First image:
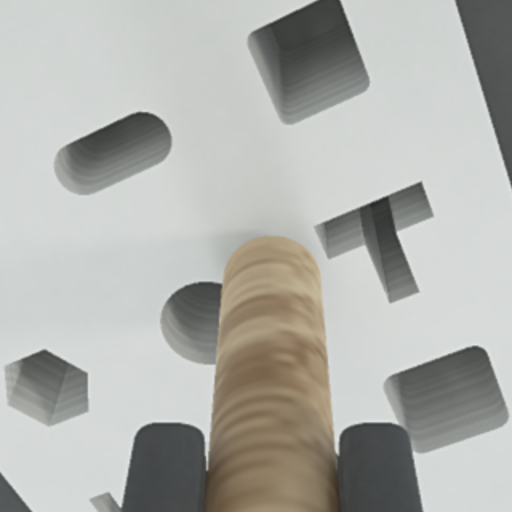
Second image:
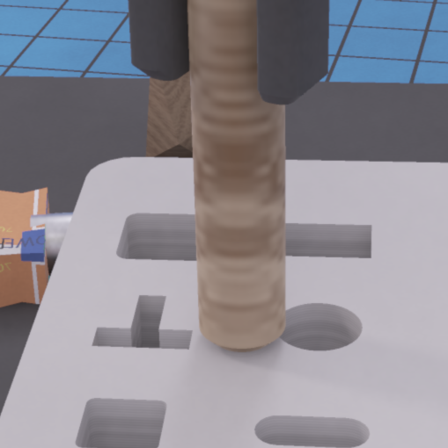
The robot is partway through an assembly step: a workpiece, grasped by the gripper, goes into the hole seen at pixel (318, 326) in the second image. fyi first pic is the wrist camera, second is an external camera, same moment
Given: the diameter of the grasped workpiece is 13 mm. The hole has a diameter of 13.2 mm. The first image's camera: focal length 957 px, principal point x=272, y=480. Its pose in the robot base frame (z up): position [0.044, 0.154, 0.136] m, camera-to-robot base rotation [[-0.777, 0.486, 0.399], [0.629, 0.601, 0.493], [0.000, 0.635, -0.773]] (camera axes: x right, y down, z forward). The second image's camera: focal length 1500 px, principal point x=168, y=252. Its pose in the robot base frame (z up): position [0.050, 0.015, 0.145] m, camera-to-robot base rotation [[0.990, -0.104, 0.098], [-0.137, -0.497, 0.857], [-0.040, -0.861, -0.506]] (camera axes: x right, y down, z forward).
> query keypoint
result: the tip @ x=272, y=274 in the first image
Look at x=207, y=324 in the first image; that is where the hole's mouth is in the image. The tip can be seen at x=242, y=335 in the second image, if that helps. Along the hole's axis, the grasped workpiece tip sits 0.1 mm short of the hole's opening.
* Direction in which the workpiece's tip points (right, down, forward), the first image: [0.00, -0.63, 0.77]
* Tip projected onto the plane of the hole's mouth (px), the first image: x=272, y=273
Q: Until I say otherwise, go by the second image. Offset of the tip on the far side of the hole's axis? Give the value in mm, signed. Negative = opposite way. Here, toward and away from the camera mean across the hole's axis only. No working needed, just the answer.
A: -2.7
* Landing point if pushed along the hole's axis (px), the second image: x=242, y=336
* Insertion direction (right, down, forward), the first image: [0.00, -0.63, 0.77]
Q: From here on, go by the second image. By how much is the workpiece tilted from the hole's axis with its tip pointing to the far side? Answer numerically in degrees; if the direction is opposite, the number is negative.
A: 0
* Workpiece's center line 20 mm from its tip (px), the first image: x=272, y=354
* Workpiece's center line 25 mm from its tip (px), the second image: x=239, y=188
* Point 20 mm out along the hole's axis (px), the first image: x=199, y=407
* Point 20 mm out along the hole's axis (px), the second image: x=319, y=210
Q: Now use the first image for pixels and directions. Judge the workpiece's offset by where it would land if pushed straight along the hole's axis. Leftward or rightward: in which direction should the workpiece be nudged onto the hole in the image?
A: Leftward
